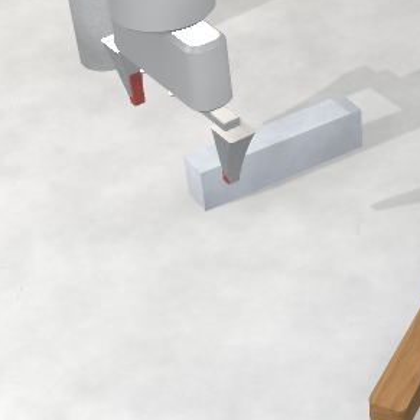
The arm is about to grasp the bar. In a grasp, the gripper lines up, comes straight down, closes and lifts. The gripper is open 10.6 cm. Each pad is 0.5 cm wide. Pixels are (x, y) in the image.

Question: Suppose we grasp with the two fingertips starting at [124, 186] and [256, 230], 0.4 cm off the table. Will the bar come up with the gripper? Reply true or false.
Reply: false
